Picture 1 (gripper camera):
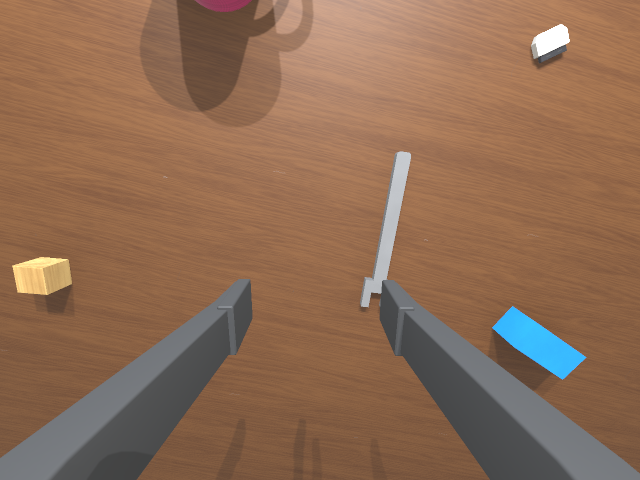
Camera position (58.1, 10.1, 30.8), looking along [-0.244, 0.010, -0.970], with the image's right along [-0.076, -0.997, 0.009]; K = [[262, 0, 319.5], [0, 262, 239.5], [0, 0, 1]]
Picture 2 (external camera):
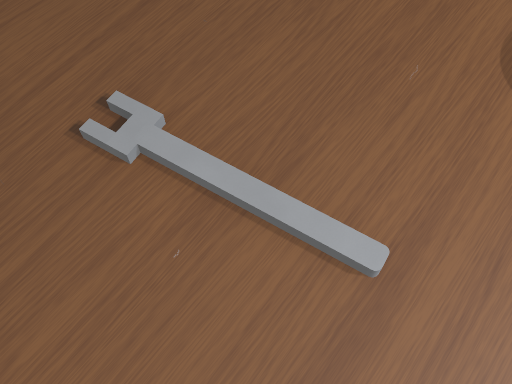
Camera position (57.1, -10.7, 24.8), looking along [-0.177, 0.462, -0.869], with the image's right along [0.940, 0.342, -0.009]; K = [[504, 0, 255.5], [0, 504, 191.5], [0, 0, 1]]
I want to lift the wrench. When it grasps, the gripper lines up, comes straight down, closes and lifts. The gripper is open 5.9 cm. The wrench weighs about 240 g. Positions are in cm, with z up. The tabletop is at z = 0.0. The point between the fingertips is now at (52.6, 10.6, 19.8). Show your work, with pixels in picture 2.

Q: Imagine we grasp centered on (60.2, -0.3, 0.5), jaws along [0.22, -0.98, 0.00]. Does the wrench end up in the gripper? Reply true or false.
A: Open fingertips: (390, 338) and (390, 227)
Their height above the table: 0.5 cm
Way in: clear.
The fingers overlap it by 0.4 cm from their tips.
They meet a corner or a slope.
That's too steep for friction to hold.
Answer: false
